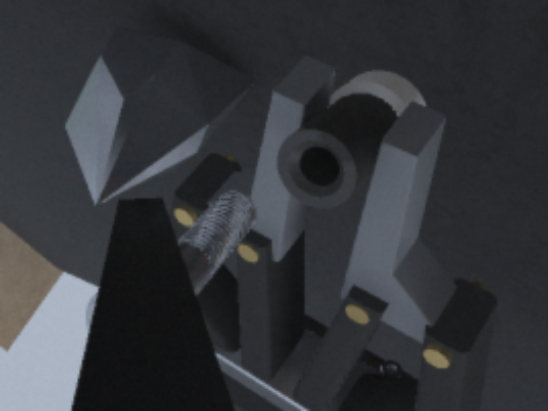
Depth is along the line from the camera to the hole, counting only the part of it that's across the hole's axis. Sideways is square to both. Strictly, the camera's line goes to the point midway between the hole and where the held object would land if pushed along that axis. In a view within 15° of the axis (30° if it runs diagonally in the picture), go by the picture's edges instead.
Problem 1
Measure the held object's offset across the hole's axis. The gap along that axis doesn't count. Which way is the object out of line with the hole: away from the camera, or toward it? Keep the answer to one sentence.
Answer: It is out of line toward the camera.
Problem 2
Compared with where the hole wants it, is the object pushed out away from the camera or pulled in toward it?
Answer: Pulled in
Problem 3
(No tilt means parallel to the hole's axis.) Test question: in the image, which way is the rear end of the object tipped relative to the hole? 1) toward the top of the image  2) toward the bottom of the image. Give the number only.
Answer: 2
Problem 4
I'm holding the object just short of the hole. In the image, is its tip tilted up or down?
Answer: Up
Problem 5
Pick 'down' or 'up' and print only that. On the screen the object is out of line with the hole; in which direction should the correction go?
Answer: down
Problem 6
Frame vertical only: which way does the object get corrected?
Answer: Toward the bottom
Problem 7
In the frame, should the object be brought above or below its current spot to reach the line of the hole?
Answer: Below
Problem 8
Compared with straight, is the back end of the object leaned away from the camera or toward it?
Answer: Toward the camera
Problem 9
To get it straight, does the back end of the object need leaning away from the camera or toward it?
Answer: Away from the camera
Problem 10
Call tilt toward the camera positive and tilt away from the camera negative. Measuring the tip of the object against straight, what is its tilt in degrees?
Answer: -5°
